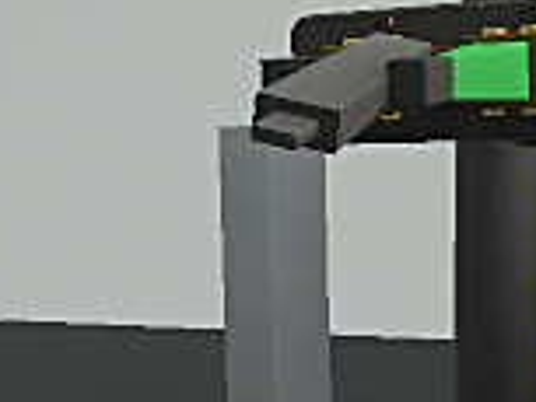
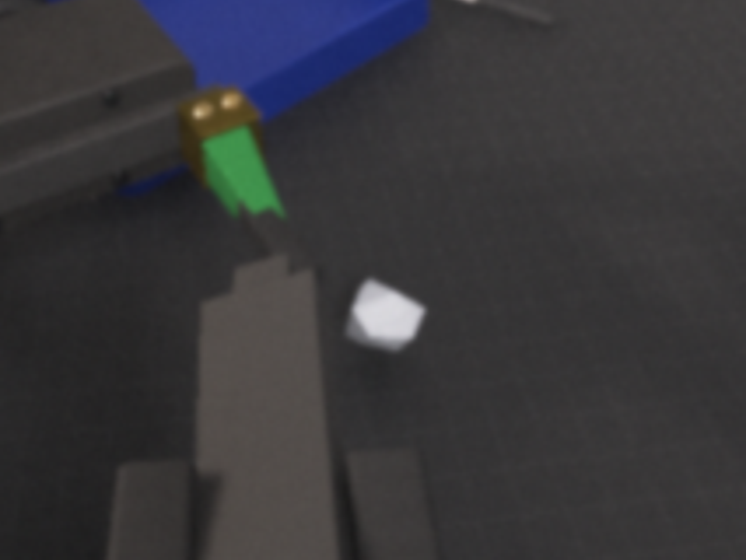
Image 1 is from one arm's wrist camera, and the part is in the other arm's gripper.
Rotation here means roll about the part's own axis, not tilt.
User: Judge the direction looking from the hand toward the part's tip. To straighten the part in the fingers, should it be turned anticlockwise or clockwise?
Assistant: Clockwise

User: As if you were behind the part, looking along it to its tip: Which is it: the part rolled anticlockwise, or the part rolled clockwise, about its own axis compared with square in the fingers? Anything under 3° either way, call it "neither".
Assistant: Anticlockwise
